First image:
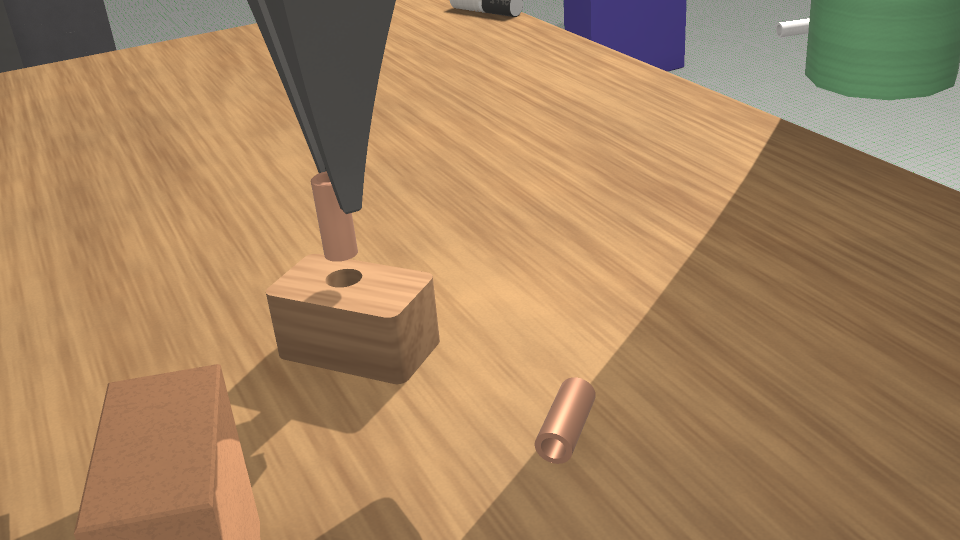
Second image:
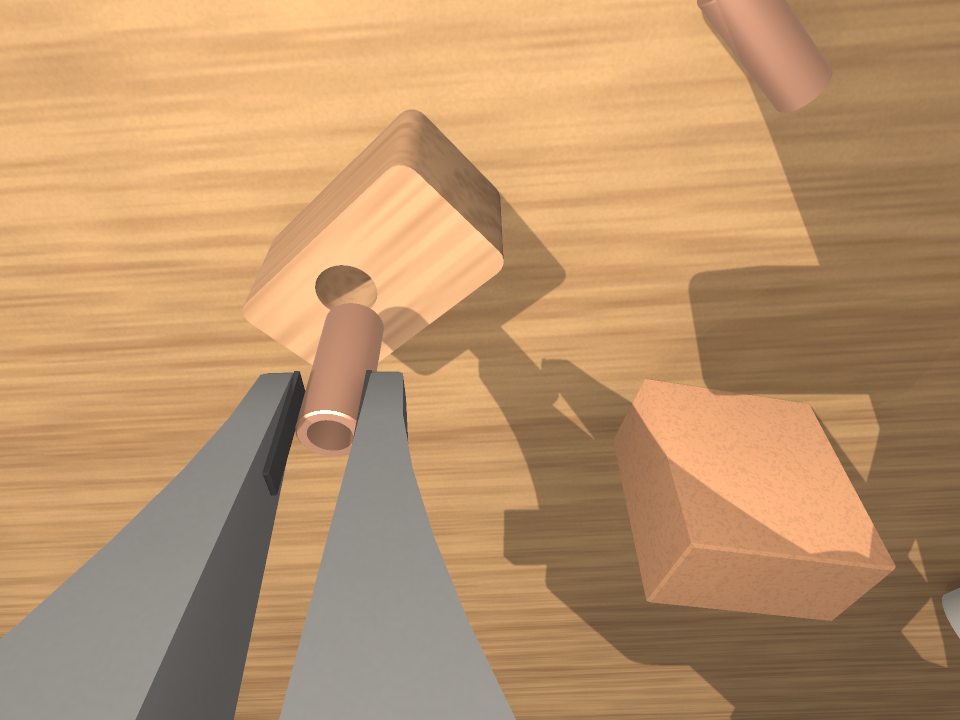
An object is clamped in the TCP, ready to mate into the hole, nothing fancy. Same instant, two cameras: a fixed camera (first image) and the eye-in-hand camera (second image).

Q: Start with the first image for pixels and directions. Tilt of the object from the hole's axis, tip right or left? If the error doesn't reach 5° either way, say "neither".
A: neither
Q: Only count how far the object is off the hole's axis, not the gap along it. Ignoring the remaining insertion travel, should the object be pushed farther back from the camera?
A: Yes.
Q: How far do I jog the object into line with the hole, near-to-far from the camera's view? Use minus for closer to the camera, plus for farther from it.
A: +2.8 mm
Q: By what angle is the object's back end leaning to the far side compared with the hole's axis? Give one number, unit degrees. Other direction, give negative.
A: 0
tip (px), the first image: (341, 253)
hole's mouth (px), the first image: (343, 277)
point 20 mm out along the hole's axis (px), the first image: (333, 217)
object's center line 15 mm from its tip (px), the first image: (333, 206)
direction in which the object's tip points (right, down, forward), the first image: [0.08, 0.86, 0.50]
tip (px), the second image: (354, 326)
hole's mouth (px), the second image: (346, 291)
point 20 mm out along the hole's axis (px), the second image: (326, 367)
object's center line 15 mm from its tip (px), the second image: (340, 390)
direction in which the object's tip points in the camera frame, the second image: [0.00, -0.68, 0.74]
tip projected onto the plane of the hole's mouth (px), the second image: (362, 291)
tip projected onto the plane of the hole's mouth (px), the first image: (345, 282)
